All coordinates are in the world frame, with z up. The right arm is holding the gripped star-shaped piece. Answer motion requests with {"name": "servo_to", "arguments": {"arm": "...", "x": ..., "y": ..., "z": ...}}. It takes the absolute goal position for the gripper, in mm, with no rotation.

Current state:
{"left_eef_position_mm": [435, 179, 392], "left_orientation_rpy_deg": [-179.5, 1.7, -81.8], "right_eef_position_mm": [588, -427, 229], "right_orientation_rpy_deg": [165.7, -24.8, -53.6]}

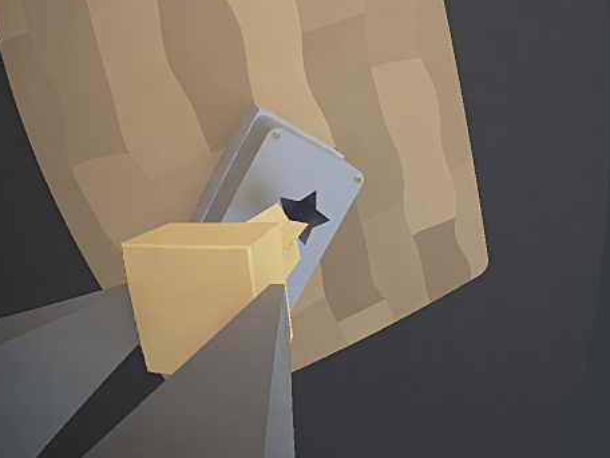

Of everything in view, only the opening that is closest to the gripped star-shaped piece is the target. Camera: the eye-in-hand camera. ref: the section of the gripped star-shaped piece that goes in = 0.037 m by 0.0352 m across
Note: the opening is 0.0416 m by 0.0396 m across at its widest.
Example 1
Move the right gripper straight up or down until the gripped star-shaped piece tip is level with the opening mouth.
{"name": "servo_to", "arguments": {"arm": "right", "x": 588, "y": -427, "z": 203}}
